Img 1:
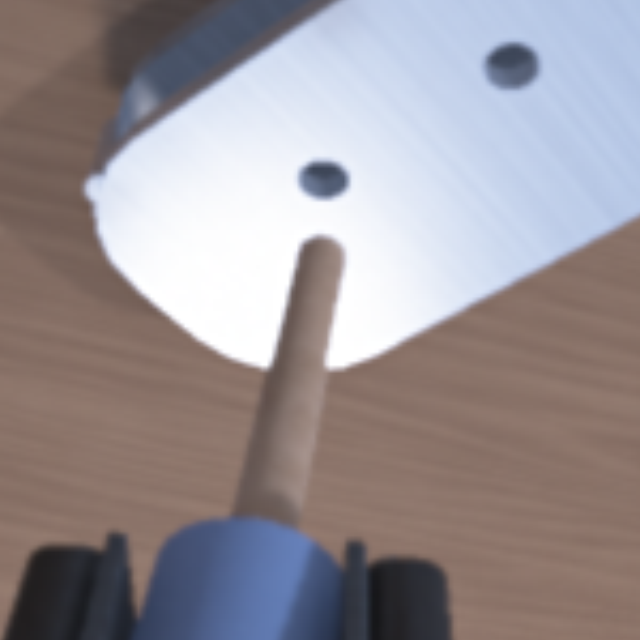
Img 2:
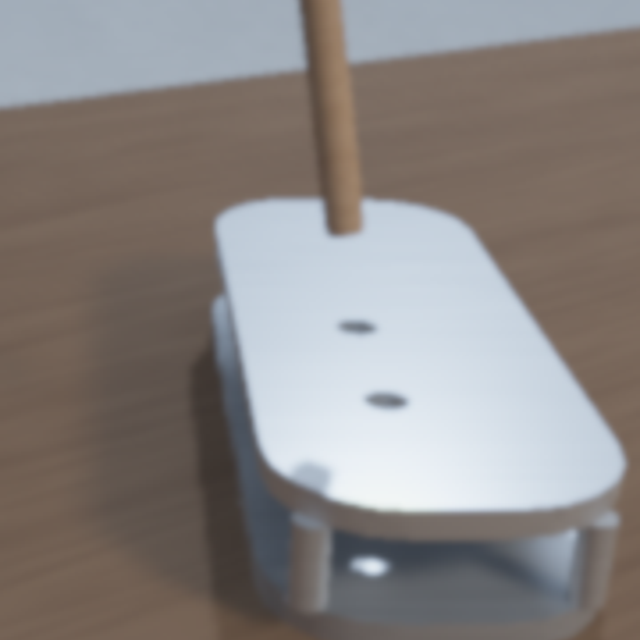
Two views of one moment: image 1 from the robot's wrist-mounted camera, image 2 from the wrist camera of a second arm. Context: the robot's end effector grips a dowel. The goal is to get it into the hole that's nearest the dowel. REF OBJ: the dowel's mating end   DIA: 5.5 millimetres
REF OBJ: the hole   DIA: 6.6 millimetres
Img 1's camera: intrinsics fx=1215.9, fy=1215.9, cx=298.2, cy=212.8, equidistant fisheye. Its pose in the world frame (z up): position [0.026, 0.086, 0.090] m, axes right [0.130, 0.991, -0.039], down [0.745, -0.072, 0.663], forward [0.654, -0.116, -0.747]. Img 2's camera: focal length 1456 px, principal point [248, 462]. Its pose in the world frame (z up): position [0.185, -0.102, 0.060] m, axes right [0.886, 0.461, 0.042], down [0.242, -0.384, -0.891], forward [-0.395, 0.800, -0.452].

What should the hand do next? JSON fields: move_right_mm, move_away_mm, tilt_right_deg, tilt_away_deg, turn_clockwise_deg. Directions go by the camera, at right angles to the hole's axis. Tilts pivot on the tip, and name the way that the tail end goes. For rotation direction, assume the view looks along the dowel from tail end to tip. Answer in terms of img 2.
{"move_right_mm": 7.6, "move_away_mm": -4.6, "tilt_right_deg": 10, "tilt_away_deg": 1, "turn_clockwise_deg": 0}
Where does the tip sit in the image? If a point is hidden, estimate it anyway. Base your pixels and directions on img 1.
[322, 255]
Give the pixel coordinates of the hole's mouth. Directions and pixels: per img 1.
[323, 180]
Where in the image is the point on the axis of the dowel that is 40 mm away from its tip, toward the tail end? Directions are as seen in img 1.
[258, 549]
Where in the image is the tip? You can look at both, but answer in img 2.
[345, 231]
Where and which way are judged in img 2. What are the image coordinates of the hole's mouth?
[386, 400]
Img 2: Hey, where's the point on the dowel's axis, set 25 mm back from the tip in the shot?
[324, 43]
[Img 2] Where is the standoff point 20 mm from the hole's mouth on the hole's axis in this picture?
[399, 263]
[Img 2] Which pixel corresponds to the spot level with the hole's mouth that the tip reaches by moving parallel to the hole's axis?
[333, 383]
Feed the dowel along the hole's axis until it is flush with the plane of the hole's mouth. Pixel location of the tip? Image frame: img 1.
[326, 122]
